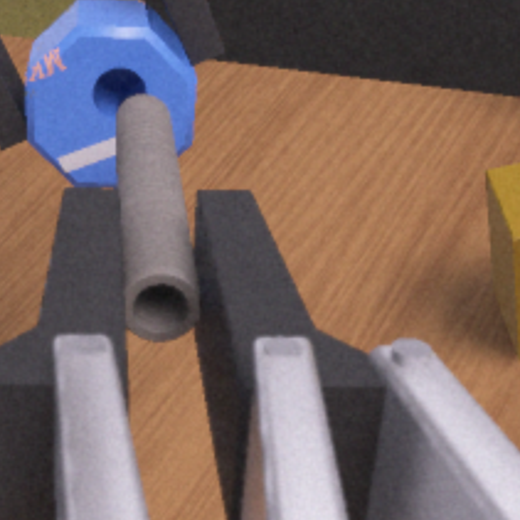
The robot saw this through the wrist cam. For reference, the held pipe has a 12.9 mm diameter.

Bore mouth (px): (119, 94)
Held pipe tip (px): (143, 120)
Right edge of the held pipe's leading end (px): (170, 118)
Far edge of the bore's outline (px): (122, 120)
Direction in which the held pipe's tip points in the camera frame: [-0.01, -0.45, 0.89]
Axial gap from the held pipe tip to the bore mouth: 18.6 mm
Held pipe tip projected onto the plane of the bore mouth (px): (140, 96)
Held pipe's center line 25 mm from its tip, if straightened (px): (147, 159)

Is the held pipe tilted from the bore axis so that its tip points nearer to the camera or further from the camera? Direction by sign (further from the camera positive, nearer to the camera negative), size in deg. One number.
-0.8
